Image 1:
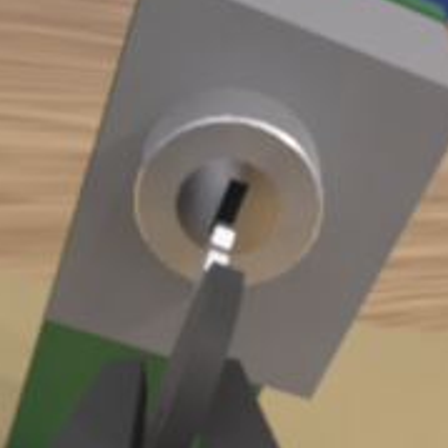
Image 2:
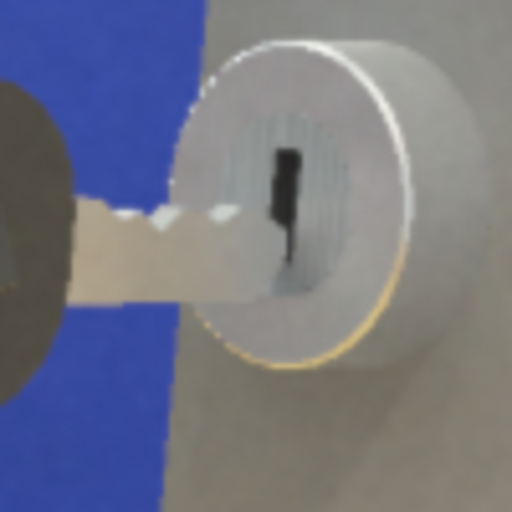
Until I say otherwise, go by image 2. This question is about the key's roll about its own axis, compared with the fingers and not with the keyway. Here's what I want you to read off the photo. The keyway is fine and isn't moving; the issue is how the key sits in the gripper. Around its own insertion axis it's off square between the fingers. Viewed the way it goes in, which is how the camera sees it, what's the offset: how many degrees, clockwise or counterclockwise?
22 degrees clockwise
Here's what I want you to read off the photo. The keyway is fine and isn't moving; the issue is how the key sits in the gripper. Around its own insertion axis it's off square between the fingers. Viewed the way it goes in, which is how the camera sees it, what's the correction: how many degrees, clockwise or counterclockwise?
22 degrees counterclockwise
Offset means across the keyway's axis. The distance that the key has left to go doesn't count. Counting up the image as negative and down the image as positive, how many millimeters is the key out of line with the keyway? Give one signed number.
+3 mm
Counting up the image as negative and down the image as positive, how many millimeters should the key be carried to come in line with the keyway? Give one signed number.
-3 mm
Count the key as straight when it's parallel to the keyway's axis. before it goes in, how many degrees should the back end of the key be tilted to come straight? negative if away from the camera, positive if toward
+5°
